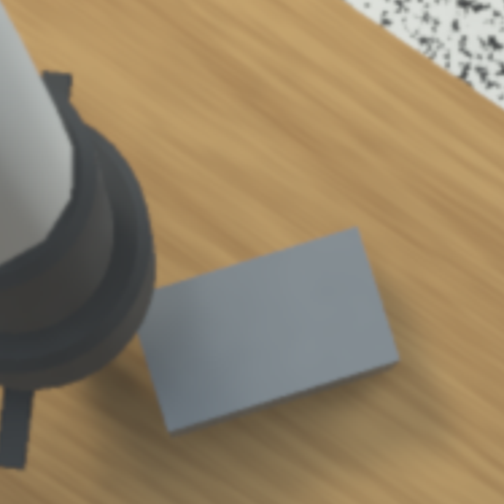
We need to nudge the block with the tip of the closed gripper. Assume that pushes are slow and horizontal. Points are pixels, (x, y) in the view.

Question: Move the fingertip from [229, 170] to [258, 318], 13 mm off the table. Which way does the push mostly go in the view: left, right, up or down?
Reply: down

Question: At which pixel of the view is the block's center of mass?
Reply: [262, 334]

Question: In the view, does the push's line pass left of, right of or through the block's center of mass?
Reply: Through it

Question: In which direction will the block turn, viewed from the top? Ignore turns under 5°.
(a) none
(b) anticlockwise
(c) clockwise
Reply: a
